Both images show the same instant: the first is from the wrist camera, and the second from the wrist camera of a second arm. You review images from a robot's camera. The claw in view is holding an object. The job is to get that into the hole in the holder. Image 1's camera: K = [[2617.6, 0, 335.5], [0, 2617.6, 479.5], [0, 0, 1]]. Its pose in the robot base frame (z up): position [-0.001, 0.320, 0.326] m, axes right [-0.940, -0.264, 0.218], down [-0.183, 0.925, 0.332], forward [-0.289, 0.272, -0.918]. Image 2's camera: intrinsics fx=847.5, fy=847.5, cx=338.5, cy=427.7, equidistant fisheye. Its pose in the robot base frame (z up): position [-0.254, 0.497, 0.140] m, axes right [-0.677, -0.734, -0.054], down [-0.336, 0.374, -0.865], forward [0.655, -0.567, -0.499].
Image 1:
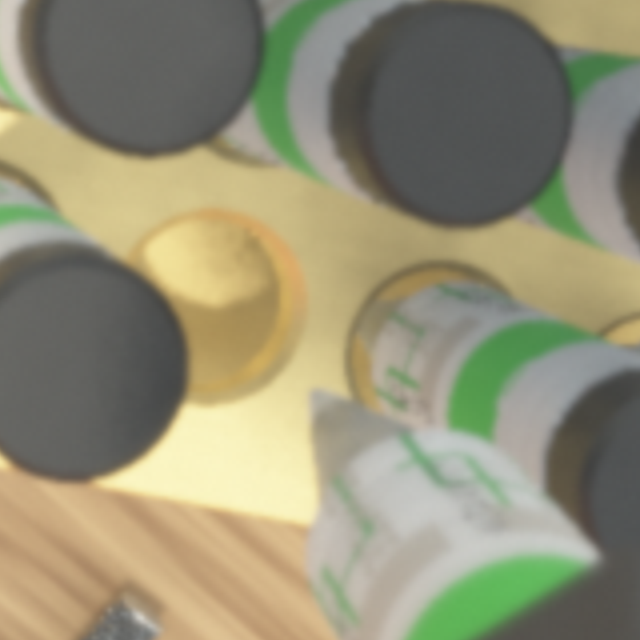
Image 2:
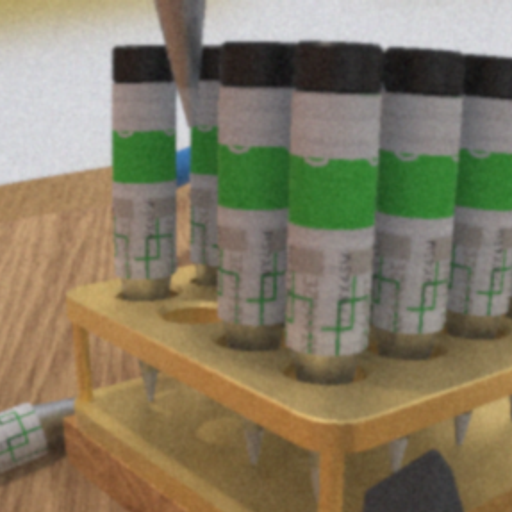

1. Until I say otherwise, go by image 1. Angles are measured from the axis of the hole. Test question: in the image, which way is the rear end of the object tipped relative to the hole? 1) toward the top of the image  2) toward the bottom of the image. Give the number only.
2
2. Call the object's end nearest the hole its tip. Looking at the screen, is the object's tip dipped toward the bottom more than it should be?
No
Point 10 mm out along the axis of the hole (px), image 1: [229, 322]
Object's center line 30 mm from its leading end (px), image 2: [181, 13]
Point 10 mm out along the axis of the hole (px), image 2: [195, 276]
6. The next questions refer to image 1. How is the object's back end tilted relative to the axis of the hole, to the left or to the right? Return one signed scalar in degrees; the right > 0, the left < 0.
-3
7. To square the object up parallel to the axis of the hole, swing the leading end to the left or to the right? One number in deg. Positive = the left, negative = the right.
+3
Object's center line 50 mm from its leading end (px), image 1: [454, 586]
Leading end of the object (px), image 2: [191, 126]
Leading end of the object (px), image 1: [317, 397]
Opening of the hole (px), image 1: [210, 308]
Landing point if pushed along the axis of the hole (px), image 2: [191, 312]
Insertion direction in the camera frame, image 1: [-0.25, -0.21, 0.95]
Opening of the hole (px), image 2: [195, 312]
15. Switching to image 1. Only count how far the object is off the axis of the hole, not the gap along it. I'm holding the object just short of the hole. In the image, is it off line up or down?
down
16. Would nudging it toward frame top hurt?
No
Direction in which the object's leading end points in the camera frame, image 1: [-0.21, -0.31, 0.93]
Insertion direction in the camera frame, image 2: [-0.04, 0.91, 0.42]
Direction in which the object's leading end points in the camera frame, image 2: [0.05, 0.88, 0.47]
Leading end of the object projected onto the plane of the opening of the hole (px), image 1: [203, 315]
